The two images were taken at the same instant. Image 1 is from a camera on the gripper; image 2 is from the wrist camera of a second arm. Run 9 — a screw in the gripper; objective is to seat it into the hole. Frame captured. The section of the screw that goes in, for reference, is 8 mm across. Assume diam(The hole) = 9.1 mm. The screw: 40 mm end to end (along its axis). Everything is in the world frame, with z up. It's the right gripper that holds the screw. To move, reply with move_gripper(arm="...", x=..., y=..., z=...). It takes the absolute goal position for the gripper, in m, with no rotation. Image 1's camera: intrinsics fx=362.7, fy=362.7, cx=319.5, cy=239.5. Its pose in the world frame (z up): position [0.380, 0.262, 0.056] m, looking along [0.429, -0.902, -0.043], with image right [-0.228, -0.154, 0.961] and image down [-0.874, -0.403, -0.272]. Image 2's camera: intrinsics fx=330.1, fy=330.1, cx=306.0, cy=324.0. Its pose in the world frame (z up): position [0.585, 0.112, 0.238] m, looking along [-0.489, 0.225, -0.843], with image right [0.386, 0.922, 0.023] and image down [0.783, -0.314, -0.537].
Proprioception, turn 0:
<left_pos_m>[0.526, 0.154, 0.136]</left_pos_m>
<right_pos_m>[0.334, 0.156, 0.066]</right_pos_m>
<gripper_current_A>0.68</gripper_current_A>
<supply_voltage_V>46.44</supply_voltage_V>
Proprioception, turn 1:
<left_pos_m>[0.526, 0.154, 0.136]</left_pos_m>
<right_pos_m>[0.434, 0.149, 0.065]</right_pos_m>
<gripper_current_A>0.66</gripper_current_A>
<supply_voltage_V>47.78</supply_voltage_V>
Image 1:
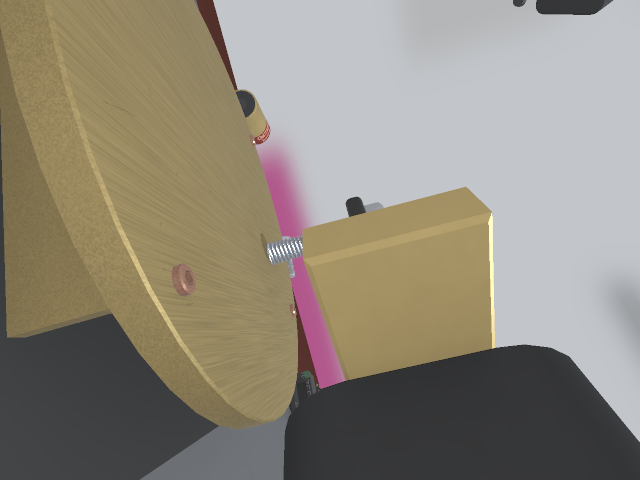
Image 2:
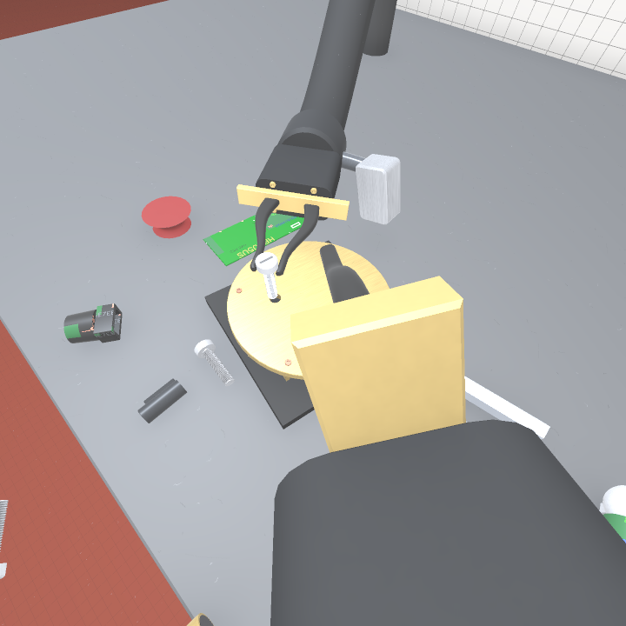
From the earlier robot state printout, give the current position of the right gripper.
[0.434, 0.149, 0.065]

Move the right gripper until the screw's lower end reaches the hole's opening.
move_gripper(arm="right", x=0.437, y=0.150, z=0.064)

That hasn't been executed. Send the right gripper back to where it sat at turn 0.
move_gripper(arm="right", x=0.334, y=0.156, z=0.066)
